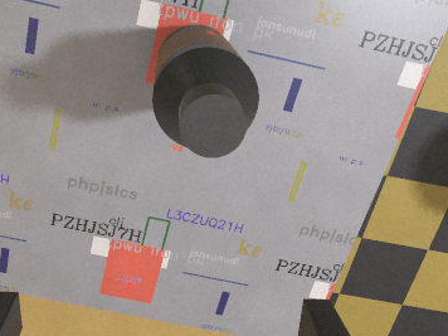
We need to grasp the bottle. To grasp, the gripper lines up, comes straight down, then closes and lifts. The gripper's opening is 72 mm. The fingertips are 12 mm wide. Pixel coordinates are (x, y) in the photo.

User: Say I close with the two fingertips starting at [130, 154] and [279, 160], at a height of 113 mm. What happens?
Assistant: The fingers miss it, and close on air.
